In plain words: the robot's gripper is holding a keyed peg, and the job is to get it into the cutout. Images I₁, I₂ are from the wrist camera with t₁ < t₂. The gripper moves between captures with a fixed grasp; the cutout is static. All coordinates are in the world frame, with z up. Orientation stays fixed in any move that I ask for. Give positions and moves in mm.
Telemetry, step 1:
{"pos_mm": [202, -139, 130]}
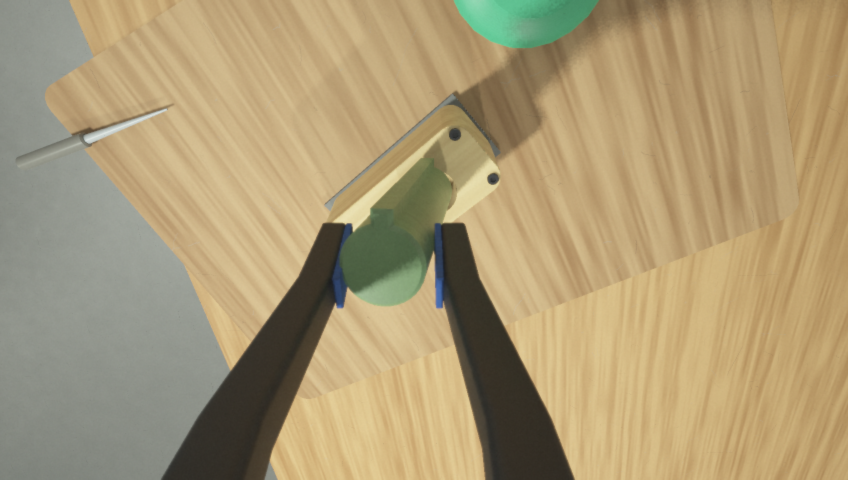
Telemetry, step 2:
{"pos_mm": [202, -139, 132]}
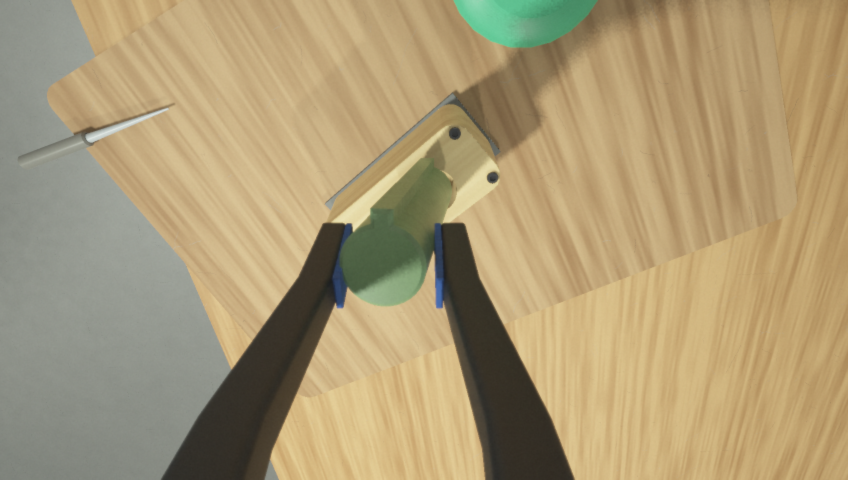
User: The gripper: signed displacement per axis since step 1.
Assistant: [0, 0, 2]
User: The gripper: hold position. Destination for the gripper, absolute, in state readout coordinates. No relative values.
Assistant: [202, -139, 132]
